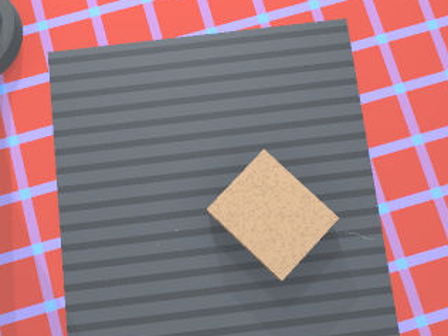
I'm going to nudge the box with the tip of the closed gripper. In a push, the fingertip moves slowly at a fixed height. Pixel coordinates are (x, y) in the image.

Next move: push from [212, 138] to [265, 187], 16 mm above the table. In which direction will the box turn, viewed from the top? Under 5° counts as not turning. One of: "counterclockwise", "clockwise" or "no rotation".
clockwise
